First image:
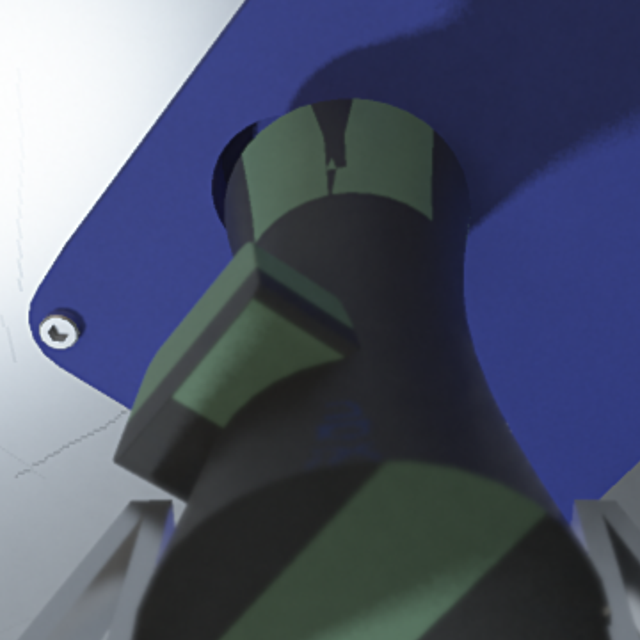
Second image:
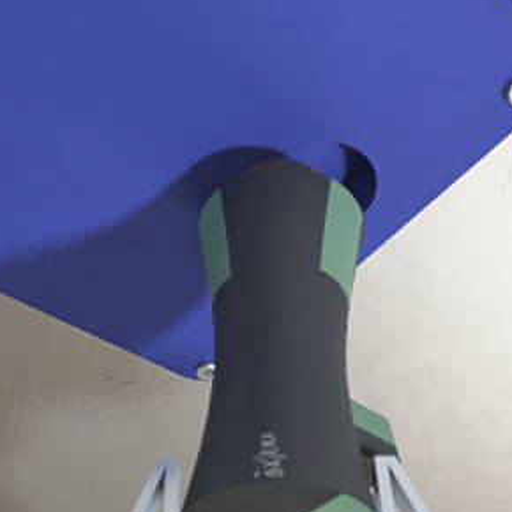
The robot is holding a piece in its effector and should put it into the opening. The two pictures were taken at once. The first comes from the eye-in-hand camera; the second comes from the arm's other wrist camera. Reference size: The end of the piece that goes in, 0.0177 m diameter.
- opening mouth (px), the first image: [293, 191]
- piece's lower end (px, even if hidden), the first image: [346, 183]
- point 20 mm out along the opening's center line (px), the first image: [279, 269]
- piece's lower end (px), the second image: [281, 198]
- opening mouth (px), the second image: [318, 189]
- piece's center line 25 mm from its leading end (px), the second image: [280, 302]
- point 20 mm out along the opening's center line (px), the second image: [327, 271]
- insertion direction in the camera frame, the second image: [0.00, -0.82, 0.58]
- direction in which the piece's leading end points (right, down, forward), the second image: [0.04, -0.82, 0.57]
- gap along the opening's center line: 0.6 mm
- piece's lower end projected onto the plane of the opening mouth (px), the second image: [280, 196]
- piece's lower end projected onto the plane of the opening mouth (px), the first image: [346, 181]
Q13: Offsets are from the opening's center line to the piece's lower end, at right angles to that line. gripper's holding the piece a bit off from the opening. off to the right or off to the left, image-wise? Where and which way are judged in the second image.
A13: to the left
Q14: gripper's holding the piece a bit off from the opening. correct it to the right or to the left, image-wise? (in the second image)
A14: to the right
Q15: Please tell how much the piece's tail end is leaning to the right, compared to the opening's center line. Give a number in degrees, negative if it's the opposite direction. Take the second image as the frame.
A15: -3
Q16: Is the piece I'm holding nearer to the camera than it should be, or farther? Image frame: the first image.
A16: It's nearer than it should be.
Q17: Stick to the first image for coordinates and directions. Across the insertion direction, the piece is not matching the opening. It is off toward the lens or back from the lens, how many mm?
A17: Toward the lens, 2.2 mm.
